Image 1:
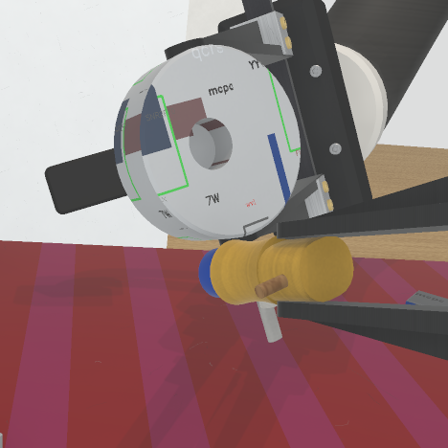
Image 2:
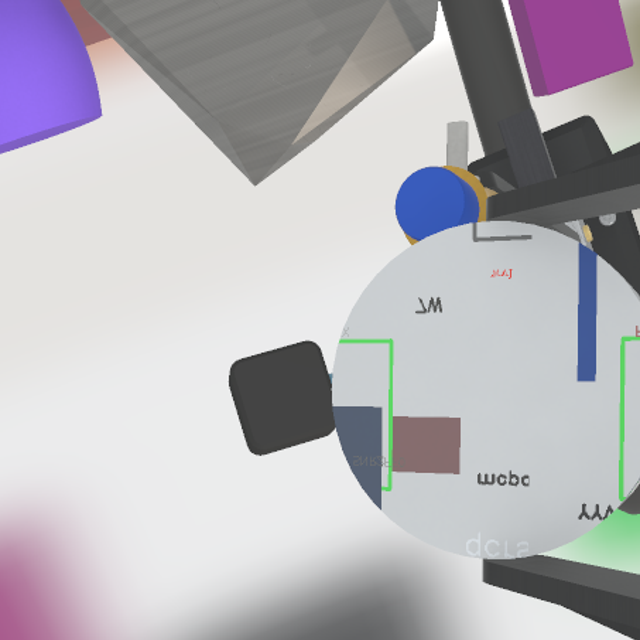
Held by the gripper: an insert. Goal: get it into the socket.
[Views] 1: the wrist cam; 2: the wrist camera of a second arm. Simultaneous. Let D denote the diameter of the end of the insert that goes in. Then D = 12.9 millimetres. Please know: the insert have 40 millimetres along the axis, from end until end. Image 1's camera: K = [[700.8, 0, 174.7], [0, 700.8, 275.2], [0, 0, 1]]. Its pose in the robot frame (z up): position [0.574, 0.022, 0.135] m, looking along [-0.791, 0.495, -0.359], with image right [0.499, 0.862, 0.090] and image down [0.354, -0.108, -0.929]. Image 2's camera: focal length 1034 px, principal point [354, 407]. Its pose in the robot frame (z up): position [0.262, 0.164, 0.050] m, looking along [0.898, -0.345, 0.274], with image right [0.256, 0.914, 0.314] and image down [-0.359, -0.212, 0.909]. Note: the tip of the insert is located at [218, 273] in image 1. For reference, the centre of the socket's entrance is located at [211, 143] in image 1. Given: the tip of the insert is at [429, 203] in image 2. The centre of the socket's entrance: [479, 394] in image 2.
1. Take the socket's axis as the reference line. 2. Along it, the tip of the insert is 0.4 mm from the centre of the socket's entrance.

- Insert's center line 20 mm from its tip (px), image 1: [266, 271]
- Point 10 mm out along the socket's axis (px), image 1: [233, 137]
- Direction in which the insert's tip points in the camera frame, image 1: [-0.52, 0.02, 0.85]
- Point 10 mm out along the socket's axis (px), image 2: [493, 394]
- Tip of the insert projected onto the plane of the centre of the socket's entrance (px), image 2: [428, 203]
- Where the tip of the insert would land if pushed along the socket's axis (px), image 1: [217, 273]
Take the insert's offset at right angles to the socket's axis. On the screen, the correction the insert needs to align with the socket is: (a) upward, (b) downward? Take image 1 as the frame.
(a) upward
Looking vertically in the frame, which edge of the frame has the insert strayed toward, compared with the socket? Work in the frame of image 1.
The bottom edge
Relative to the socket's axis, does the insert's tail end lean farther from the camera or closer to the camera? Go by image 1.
Farther
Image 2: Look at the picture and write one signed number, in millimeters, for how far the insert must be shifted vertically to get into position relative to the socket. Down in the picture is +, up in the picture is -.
+27.6 mm
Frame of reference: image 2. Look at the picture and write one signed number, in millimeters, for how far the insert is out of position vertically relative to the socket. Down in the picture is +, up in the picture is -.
-27.6 mm
